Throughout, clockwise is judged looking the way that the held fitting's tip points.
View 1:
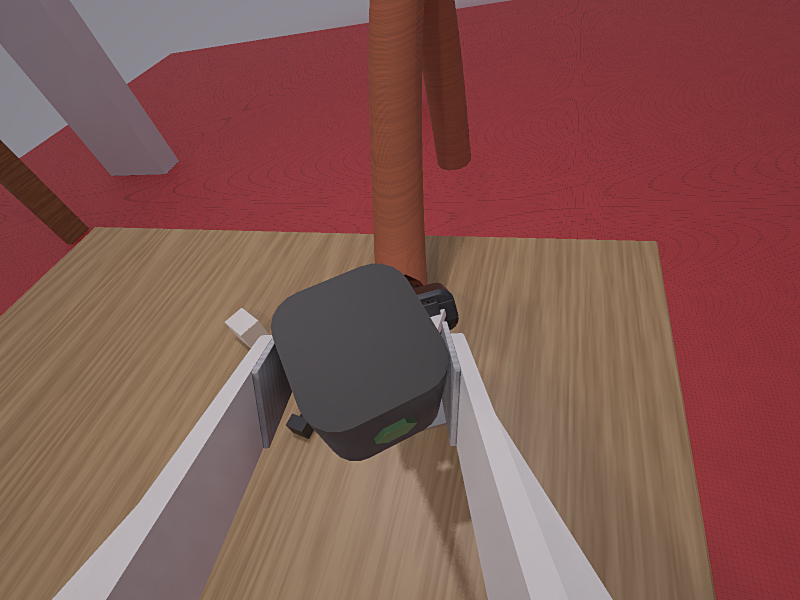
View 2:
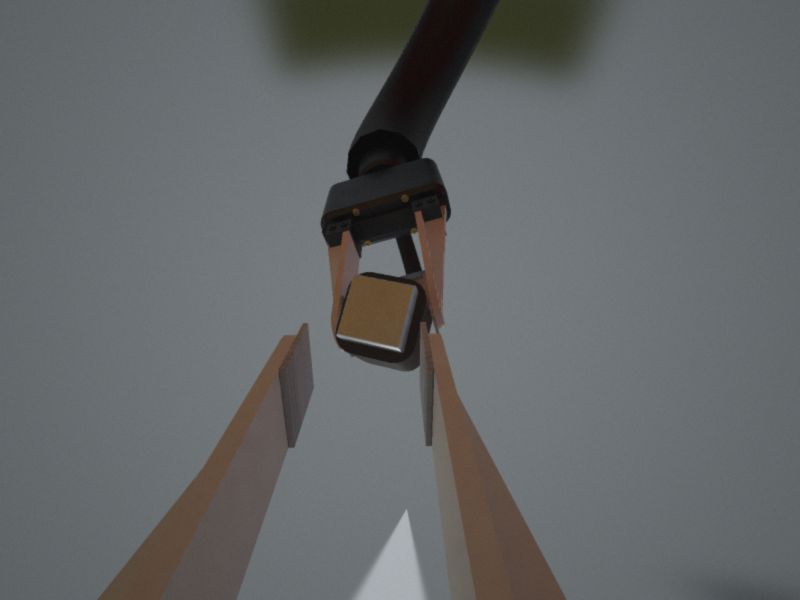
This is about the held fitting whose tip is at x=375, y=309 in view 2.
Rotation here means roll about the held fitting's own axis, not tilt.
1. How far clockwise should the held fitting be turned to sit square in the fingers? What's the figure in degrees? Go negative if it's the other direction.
25
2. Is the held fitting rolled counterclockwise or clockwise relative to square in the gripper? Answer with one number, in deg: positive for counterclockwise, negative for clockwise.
25
